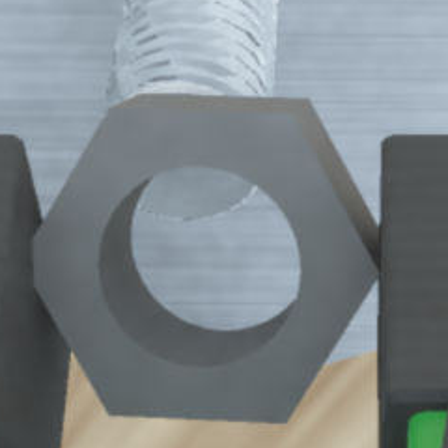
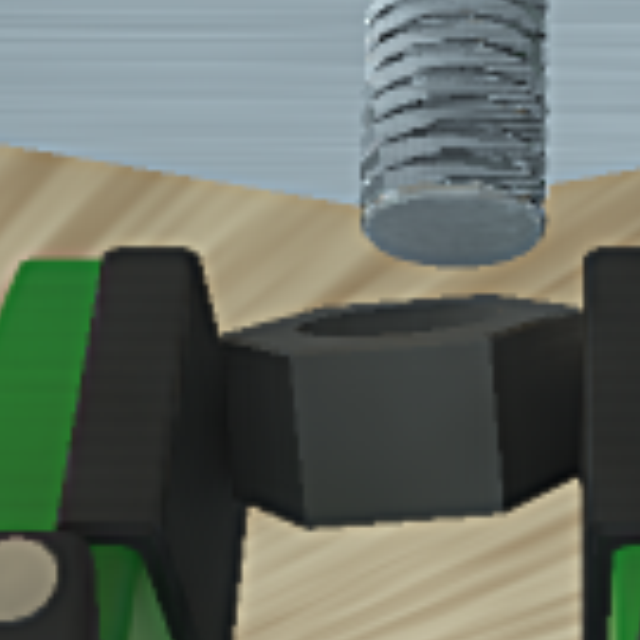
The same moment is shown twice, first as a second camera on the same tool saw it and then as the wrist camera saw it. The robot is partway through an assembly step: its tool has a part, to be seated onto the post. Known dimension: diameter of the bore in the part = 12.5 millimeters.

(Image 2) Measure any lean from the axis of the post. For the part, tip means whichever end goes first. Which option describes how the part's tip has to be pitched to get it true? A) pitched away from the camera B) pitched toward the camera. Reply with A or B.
A
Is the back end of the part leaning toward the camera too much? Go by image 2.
No
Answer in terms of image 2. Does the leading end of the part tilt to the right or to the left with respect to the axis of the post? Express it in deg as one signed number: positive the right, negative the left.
-6
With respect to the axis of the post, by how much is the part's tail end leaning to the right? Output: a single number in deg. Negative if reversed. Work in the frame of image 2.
6
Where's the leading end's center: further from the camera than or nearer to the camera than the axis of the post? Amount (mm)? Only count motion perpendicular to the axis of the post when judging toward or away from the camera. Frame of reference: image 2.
1.6 mm nearer
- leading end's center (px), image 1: [223, 239]
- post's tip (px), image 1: [183, 157]
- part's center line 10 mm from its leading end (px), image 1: [199, 267]
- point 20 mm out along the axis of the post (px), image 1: [158, 358]
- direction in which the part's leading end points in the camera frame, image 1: [0.07, -0.18, 0.98]
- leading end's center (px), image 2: [398, 319]
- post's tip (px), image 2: [453, 233]
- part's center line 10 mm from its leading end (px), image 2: [413, 481]
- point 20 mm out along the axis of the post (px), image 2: [447, 544]
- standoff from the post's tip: 6.5 mm
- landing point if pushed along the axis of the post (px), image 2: [401, 220]
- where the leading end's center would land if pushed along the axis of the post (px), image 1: [228, 179]
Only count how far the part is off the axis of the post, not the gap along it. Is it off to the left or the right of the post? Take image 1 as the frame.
right
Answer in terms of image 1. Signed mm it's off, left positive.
-3.3 mm
